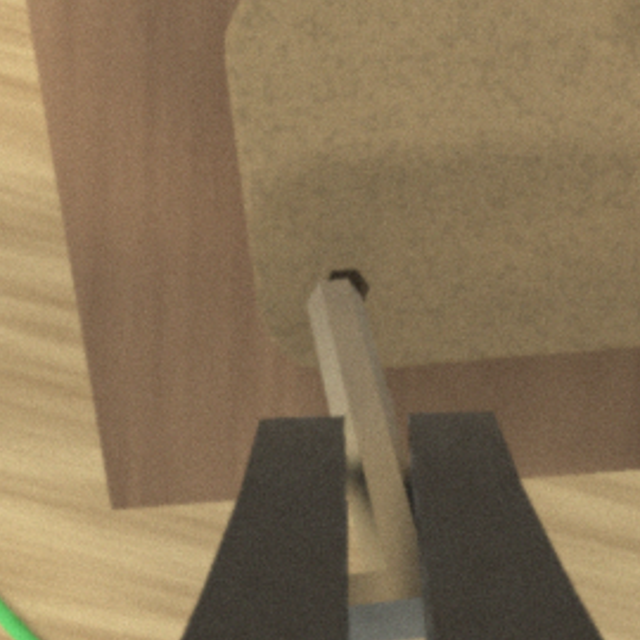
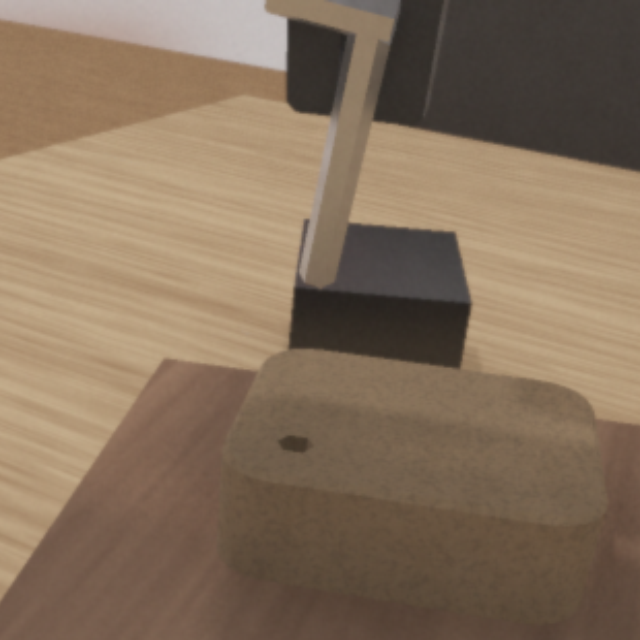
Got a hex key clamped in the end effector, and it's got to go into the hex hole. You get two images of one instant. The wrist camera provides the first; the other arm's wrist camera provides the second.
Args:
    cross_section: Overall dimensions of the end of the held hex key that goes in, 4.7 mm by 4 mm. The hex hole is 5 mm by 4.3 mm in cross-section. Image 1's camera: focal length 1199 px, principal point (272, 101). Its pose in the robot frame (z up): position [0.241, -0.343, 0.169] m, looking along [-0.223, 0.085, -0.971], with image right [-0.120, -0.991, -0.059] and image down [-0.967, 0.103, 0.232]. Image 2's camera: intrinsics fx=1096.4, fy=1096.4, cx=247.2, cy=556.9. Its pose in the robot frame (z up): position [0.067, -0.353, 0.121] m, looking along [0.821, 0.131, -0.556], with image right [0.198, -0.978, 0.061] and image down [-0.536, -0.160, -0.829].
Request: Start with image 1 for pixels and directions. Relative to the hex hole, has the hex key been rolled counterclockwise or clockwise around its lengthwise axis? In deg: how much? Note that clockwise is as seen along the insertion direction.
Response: clockwise, 3°

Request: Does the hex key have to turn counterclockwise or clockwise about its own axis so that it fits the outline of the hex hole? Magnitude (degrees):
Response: counterclockwise, 3°

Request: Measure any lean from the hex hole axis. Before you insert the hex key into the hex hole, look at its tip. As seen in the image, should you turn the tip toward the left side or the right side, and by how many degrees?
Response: The right side, 9 degrees

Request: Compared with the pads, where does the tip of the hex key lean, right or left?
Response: left

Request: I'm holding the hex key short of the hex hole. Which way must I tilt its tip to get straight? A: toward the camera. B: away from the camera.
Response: B

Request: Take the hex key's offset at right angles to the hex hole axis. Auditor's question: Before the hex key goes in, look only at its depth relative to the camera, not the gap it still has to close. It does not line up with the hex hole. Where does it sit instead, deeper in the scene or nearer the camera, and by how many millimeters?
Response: Nearer the camera, 7 mm

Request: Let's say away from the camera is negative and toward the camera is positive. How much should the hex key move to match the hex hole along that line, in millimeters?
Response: -7 mm

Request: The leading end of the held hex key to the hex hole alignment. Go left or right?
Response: right

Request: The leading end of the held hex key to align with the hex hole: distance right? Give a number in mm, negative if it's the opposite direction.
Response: 1

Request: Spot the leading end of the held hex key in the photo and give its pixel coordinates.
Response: (333, 298)

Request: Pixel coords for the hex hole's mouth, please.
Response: (346, 289)

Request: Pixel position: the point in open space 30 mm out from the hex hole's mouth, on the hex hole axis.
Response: (346, 437)

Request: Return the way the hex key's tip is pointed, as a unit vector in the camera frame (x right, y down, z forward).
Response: [-0.10, -0.43, 0.90]

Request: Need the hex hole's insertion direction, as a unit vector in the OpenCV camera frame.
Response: [0.06, -0.23, 0.97]

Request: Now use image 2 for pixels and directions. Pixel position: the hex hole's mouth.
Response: (295, 443)

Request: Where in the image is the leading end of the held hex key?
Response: (316, 278)

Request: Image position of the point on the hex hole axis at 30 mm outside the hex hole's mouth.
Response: (317, 214)

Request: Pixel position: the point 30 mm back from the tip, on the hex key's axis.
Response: (368, 39)

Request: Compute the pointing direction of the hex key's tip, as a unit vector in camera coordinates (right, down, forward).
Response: [-0.14, 0.66, 0.74]

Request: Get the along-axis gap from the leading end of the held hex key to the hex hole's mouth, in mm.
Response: 20 mm

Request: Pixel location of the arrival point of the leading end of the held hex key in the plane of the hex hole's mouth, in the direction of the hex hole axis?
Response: (302, 419)

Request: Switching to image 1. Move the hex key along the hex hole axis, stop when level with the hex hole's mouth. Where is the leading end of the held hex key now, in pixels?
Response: (335, 221)
